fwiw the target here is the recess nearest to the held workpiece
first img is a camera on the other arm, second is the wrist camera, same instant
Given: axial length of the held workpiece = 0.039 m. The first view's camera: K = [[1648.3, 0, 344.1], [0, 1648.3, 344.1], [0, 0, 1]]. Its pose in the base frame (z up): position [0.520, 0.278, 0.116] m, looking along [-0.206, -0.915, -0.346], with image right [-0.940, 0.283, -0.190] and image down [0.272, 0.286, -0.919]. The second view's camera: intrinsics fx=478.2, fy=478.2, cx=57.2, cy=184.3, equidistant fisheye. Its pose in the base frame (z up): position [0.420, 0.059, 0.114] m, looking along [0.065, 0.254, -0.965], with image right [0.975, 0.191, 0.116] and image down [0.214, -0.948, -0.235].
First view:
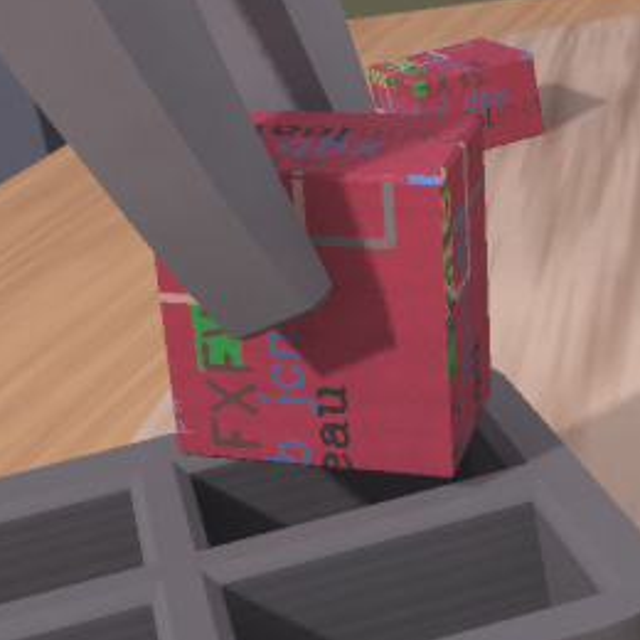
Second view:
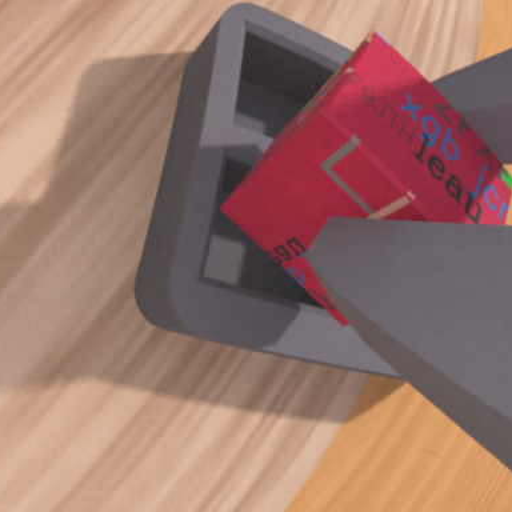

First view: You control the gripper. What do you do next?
Swing the held workpiece's rear end 7 degrees to the left and 6 degrees further from the camera, pivoting on its leading end. Turn it 29 degrees anticlockwise, as seen from its rear end. Then guide it straight in.
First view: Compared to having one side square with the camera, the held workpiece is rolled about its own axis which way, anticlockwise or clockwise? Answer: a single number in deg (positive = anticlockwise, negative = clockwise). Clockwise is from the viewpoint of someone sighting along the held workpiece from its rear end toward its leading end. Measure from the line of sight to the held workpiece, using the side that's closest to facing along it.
-19
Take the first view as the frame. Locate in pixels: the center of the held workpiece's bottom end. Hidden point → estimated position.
[339, 425]
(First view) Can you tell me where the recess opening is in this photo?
[340, 461]
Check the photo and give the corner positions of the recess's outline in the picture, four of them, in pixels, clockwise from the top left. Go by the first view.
[185, 461], [456, 391], [510, 461], [208, 542]
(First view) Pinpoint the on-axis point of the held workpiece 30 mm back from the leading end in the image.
[322, 212]
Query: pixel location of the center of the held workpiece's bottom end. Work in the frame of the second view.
[309, 229]
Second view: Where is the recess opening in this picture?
[297, 238]
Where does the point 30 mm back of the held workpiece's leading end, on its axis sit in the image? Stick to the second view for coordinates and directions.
[400, 173]
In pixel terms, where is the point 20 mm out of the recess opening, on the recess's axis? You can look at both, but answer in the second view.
[356, 222]
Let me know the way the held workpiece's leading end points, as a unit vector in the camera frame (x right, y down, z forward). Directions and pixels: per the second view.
[-0.05, 0.37, 0.93]
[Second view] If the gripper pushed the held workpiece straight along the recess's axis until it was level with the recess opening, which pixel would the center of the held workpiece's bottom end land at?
[295, 233]
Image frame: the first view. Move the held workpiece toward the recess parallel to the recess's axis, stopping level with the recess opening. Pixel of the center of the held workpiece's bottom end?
[347, 463]
